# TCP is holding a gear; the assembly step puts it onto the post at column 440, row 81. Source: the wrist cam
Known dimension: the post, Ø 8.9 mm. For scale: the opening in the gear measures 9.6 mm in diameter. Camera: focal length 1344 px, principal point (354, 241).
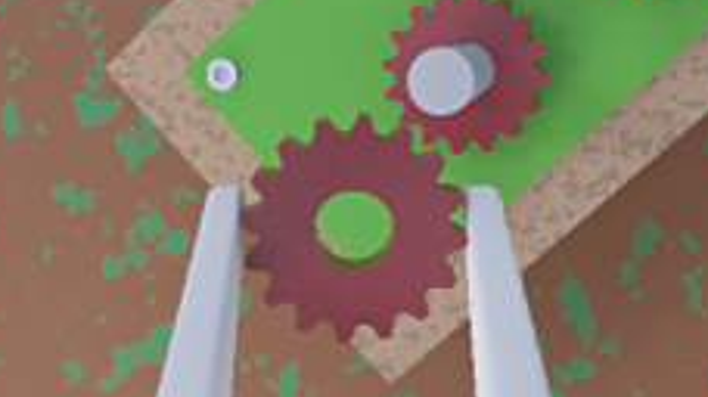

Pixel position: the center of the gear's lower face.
(353, 221)
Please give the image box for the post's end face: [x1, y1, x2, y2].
[408, 48, 473, 114]
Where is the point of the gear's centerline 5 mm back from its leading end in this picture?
(353, 227)
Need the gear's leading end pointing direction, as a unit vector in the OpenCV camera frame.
[0.00, -0.16, 0.99]
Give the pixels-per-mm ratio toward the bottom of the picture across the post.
7.5
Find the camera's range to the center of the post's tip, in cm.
18.3 cm
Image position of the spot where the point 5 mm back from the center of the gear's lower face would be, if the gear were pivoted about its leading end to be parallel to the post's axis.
(347, 227)
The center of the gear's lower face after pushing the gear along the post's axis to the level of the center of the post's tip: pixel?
(373, 204)
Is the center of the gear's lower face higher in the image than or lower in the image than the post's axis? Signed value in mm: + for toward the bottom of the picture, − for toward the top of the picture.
16.9
